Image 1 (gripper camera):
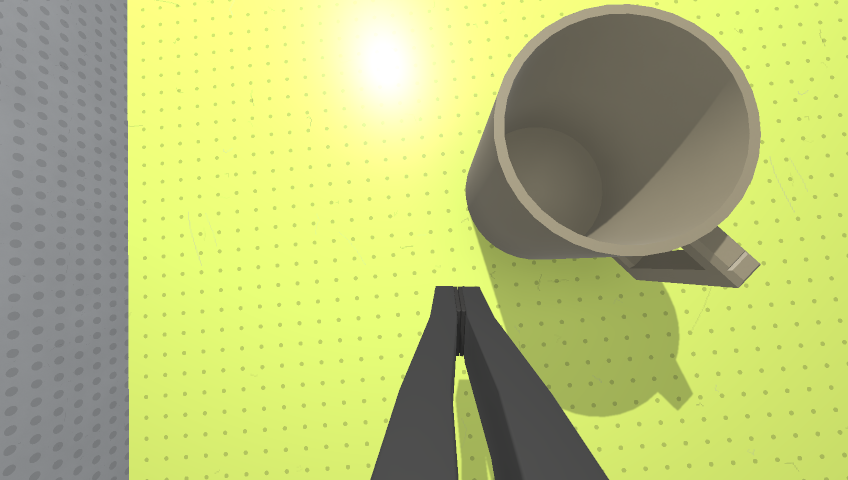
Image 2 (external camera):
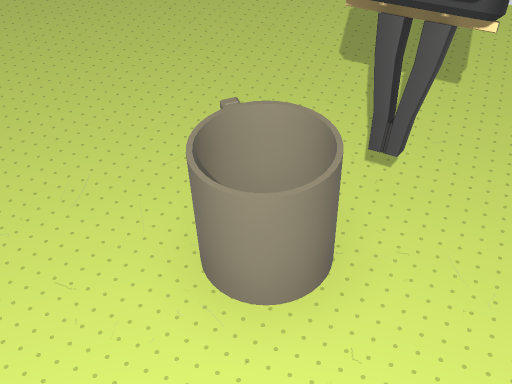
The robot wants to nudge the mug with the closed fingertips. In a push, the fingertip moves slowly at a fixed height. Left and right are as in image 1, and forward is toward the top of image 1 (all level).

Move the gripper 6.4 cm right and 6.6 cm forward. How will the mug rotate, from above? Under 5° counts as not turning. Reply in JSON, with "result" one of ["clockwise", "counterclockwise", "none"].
{"result": "none"}

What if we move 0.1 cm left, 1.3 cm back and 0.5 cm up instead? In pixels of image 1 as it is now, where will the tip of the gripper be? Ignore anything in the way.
(454, 341)

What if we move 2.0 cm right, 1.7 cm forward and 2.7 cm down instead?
(491, 266)
